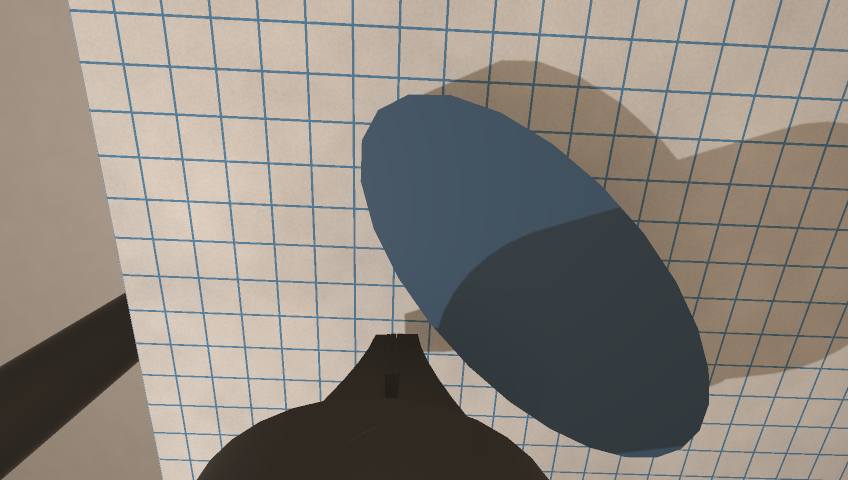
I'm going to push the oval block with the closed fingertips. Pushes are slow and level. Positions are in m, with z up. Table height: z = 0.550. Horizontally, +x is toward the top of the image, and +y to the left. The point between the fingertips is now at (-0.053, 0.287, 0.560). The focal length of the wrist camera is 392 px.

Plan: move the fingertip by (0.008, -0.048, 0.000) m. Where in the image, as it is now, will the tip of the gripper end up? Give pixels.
(524, 334)

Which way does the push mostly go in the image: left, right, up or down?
right

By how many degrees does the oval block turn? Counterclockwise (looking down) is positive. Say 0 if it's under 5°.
25

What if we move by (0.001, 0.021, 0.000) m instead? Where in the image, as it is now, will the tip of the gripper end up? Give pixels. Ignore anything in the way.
(343, 350)
